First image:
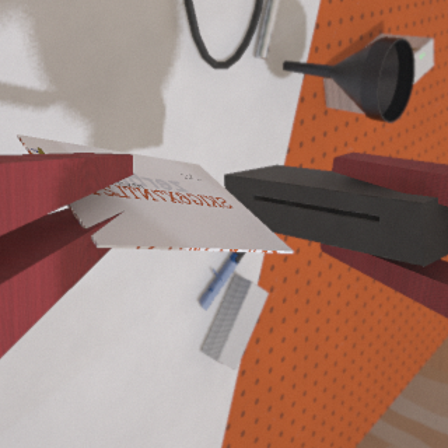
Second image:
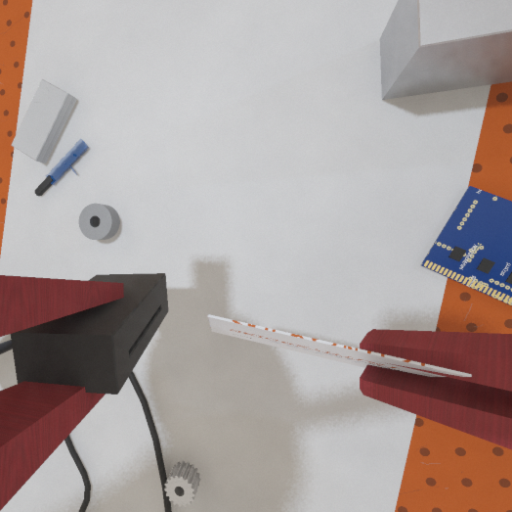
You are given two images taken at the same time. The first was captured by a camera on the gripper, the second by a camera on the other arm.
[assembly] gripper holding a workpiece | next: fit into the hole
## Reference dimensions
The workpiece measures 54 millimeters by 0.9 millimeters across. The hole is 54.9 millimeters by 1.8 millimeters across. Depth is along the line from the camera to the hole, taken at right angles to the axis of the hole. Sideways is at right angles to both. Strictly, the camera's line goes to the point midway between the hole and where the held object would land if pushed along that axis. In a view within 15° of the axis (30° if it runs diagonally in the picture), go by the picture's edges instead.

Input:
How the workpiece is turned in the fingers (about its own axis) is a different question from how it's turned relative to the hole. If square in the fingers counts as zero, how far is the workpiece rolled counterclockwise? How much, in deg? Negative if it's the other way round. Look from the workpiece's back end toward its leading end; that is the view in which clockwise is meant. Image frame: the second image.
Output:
-28
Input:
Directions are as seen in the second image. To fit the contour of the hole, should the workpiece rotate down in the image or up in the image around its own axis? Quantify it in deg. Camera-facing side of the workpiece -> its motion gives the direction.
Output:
down, 28°
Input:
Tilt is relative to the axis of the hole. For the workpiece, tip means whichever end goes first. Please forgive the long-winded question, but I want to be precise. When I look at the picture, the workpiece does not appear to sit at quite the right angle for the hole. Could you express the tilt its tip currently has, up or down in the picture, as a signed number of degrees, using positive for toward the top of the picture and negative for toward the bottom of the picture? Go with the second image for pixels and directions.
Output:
+12°
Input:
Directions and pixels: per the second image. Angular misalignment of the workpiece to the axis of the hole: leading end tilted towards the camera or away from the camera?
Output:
towards
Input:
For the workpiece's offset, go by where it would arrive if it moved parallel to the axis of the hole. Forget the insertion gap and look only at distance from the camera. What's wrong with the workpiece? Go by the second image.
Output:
Too far from the camera.
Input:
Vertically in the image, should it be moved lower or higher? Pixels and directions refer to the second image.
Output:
Lower
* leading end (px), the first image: (241, 205)
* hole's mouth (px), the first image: (310, 207)
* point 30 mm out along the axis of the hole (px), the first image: (261, 220)
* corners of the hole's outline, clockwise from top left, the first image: (254, 195), (377, 216), (377, 221), (254, 199)
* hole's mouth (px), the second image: (147, 327)
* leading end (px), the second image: (209, 324)
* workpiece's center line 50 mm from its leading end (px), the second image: (332, 352)
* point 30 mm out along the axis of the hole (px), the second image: (218, 328)
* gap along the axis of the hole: 0.0250 m
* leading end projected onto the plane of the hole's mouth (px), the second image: (154, 323)
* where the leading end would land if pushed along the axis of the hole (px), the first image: (282, 195)
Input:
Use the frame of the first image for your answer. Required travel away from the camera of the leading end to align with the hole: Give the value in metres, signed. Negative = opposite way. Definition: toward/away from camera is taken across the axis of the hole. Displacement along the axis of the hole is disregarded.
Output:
-0.0112
